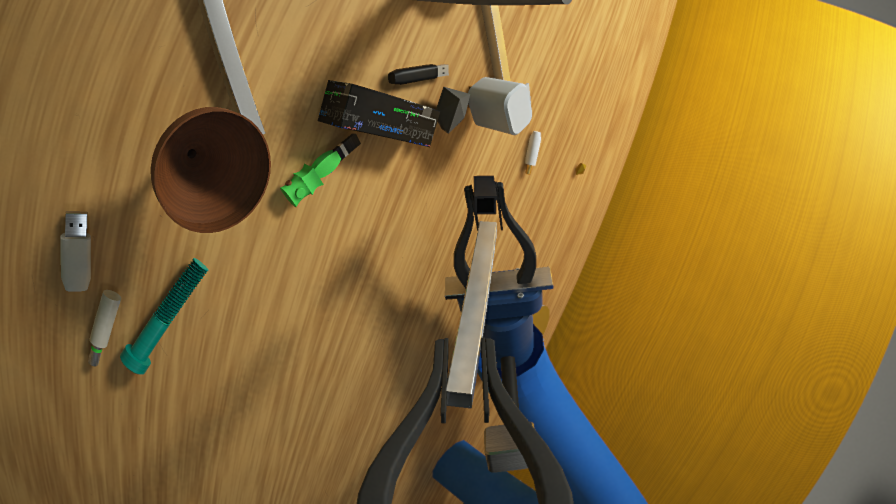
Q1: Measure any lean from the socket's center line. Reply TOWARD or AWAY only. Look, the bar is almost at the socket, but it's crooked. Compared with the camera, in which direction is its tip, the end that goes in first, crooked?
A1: AWAY
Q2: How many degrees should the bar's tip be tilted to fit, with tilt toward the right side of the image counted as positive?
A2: -8°
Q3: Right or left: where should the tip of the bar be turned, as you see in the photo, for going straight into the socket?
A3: left
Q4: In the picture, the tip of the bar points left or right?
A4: right
